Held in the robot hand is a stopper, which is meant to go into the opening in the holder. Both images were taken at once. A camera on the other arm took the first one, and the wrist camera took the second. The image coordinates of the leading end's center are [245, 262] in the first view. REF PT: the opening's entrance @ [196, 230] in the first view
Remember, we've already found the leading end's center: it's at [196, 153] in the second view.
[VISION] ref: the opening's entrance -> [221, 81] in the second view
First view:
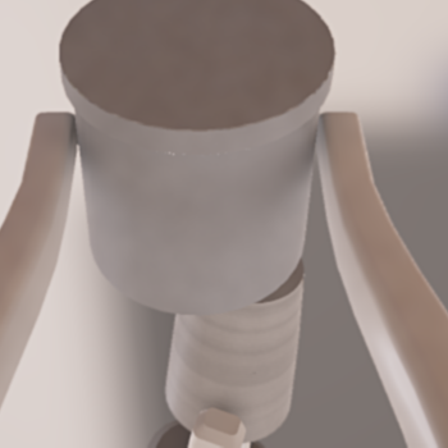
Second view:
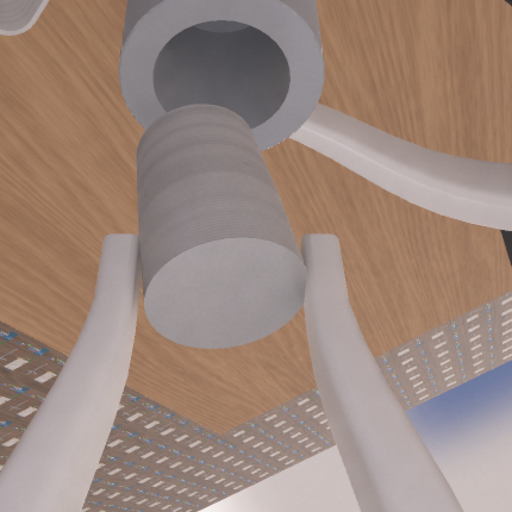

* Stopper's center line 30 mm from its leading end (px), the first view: [231, 366]
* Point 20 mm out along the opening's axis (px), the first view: [196, 296]
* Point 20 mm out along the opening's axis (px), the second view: [221, 146]
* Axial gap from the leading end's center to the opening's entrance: 11.8 mm
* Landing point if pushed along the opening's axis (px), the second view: [197, 116]
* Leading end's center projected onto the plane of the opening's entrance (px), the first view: [247, 222]
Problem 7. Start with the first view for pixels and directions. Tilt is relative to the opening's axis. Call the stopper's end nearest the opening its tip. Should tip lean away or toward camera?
toward
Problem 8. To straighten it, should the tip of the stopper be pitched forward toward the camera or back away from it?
The tip should be pitched forward toward the camera.
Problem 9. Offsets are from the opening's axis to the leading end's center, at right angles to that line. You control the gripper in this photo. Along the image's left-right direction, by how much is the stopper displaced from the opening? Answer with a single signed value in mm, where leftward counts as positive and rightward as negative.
-9.9 mm
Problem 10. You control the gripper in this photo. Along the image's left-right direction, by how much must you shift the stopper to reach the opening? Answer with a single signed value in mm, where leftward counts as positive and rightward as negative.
+9.9 mm
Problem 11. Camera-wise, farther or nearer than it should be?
Farther
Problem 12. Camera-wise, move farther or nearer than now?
Nearer
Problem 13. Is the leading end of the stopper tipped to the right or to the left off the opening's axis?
Right
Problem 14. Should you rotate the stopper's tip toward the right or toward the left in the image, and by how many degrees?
Toward the left, 3.8°
